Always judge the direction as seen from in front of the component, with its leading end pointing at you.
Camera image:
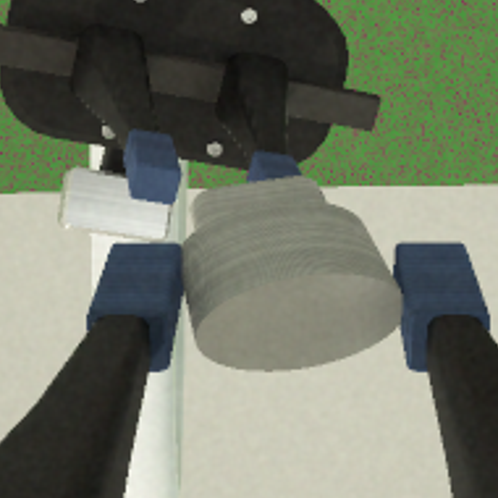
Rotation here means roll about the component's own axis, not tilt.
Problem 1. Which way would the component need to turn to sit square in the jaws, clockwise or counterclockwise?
counterclockwise
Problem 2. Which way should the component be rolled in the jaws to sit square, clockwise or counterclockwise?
counterclockwise
